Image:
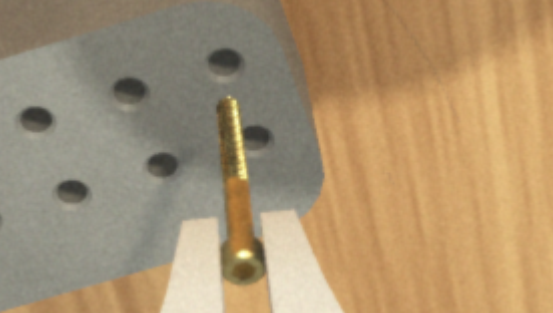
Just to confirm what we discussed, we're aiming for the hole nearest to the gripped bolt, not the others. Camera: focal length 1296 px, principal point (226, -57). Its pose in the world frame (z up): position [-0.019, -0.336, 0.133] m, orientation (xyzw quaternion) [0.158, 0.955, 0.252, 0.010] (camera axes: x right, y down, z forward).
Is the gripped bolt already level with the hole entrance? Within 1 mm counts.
No
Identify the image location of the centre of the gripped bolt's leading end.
(228, 106)
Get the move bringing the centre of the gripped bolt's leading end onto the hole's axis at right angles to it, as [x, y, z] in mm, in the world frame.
[0.1, 0.6, 0.0]
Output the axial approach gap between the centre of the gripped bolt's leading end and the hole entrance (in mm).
10 mm
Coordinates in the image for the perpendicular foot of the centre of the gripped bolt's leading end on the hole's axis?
(229, 110)
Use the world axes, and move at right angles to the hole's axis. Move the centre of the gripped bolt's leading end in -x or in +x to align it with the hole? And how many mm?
0 mm
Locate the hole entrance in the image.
(224, 65)
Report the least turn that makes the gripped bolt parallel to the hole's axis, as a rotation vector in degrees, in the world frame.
[1, 0, 0]
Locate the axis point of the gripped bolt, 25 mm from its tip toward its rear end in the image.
(242, 251)
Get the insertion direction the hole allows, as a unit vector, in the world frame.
[0.00, 0.00, -1.00]
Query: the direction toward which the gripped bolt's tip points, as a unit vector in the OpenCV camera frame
[-0.06, -0.49, 0.87]
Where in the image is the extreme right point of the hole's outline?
(240, 64)
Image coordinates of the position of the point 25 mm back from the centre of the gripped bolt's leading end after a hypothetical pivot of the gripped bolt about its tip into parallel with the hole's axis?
(243, 249)
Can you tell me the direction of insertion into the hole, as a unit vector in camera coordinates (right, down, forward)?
[-0.06, -0.48, 0.87]
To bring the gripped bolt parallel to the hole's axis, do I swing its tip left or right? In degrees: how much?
0°
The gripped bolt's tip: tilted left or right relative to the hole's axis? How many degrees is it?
0°
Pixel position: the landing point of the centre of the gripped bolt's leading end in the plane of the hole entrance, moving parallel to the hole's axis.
(223, 61)
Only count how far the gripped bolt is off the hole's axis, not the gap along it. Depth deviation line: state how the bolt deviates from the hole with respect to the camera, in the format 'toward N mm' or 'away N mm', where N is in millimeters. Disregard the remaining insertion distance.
toward 1 mm
